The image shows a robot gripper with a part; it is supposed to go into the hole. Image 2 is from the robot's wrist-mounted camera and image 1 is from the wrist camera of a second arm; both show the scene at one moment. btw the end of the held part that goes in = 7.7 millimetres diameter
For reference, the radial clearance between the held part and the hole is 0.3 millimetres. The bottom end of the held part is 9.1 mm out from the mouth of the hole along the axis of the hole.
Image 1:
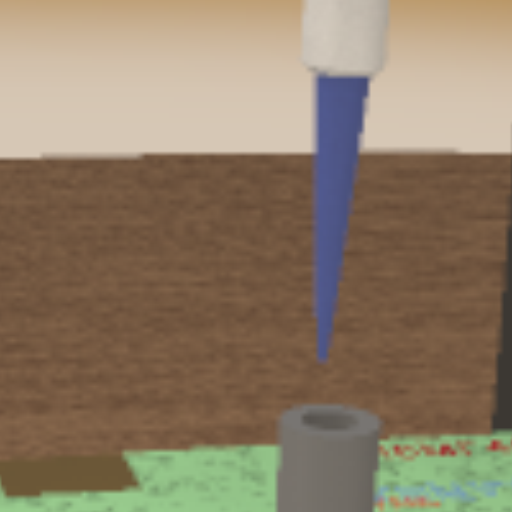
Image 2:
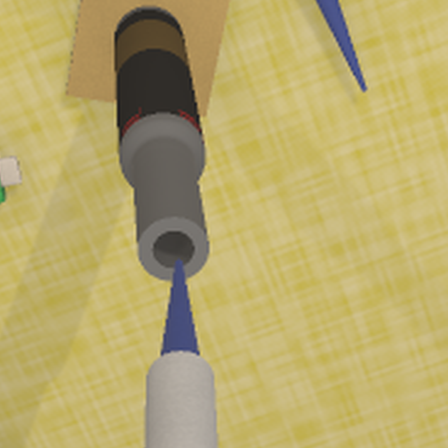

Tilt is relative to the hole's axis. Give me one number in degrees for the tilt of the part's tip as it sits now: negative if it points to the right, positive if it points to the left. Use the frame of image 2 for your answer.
-3°

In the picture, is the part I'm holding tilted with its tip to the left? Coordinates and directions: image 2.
No

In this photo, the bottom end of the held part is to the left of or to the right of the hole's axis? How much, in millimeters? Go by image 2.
0.7 mm right

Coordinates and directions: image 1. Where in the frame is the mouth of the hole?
(330, 420)

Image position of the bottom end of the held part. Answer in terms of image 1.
(321, 358)

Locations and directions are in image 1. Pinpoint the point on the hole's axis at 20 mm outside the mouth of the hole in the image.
(338, 284)

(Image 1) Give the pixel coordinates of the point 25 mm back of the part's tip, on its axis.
(334, 186)

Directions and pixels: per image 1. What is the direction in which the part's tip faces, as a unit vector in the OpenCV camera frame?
[-0.03, 0.89, 0.45]

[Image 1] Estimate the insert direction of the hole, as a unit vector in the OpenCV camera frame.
[-0.02, 0.91, 0.41]

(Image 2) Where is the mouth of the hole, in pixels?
(173, 249)

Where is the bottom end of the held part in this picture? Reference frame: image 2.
(178, 263)

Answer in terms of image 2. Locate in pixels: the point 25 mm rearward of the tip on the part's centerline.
(179, 328)

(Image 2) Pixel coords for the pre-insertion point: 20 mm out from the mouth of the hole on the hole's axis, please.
(179, 297)

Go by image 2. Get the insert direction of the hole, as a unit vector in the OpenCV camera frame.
[-0.07, -0.43, 0.90]

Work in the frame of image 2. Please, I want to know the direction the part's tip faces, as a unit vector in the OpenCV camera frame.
[-0.02, -0.44, 0.90]

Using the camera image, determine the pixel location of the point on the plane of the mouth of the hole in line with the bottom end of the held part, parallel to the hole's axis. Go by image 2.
(176, 242)

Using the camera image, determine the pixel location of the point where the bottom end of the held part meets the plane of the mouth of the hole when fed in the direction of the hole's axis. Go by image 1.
(318, 419)

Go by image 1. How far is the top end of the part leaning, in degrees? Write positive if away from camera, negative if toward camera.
-3°

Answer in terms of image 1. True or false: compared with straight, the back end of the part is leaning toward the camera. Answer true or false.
true
